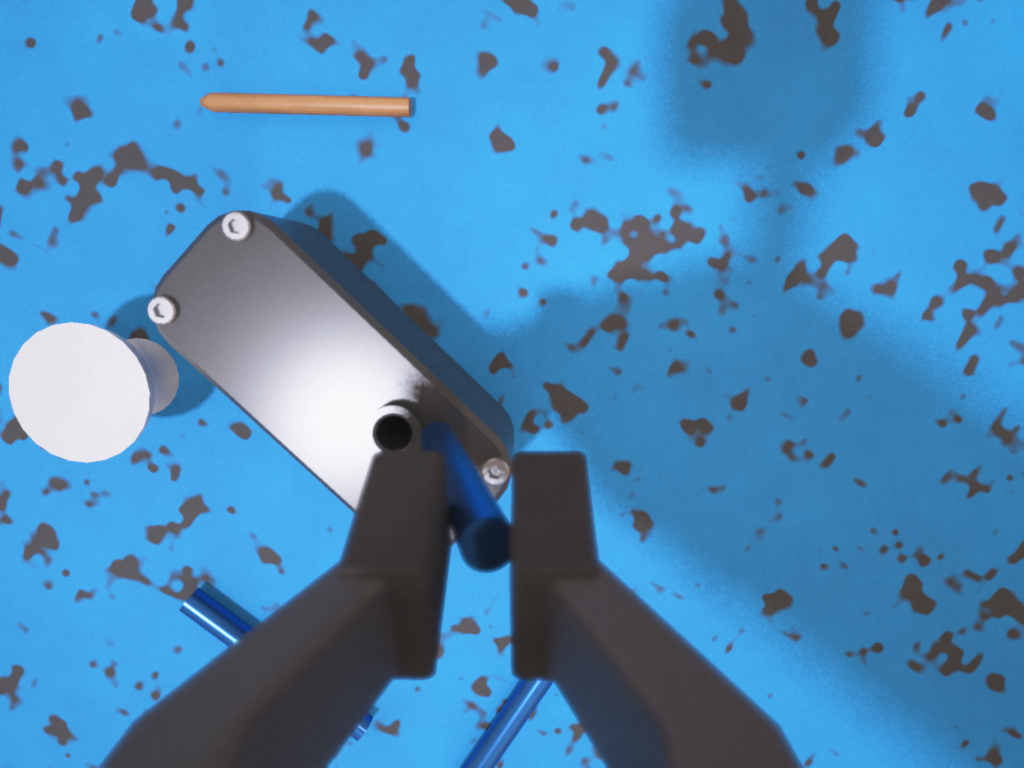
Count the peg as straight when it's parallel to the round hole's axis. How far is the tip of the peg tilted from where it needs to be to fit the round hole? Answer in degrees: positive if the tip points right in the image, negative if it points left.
-13°
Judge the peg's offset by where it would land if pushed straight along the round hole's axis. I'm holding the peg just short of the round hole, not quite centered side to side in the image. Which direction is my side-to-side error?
Rightward.
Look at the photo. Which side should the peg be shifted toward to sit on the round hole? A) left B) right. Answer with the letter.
A
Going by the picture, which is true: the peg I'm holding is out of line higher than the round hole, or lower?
lower
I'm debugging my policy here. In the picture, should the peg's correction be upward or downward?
Upward
